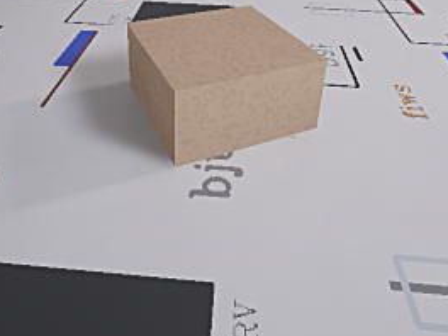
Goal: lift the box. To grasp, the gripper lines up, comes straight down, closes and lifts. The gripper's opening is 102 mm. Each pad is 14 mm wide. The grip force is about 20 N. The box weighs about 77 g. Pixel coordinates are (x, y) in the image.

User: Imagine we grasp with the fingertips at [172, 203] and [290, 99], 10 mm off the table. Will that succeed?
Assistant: No.
